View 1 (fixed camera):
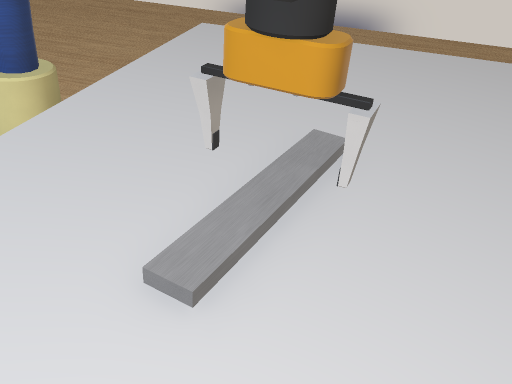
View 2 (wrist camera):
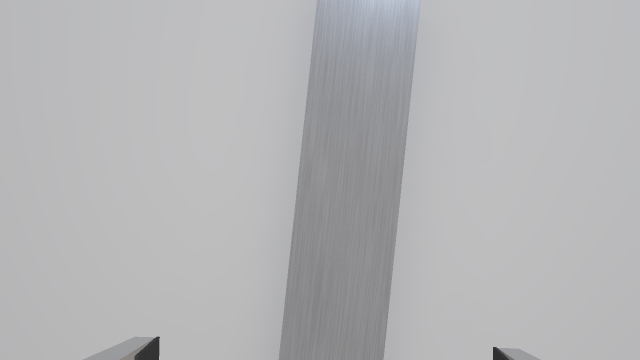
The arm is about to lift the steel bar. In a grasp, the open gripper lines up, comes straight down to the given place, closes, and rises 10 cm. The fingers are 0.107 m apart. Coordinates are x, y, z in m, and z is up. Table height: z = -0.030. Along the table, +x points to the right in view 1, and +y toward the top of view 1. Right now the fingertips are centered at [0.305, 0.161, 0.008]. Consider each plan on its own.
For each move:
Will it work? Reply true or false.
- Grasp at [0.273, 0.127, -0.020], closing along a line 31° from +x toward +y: false
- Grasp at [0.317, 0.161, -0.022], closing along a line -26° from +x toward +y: true
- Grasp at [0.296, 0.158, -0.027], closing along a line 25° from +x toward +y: false
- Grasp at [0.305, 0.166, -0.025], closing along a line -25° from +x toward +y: true
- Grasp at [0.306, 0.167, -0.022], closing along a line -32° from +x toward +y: true
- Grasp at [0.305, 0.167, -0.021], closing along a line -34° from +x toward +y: true
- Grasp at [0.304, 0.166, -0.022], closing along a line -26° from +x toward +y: true
